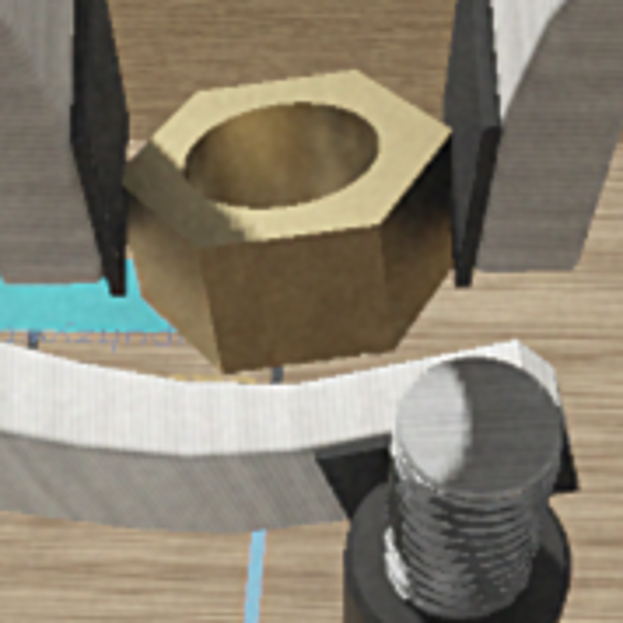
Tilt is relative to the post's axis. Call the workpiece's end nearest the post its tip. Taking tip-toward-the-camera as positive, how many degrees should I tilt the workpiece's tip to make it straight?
-18.8 degrees
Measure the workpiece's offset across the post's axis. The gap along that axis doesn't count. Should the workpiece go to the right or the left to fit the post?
It should go to the right.
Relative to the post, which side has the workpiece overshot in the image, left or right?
Left
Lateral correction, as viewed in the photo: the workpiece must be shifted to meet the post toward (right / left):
Right
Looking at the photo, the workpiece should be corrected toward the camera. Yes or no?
Yes
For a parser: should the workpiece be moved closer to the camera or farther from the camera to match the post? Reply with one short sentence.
It should be moved closer to the camera.
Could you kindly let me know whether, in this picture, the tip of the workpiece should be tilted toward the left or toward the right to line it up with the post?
The tip should be tilted toward the left.
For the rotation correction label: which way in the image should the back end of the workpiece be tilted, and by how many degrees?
Right, 8.4°
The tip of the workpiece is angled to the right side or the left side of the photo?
It is angled to the right side.
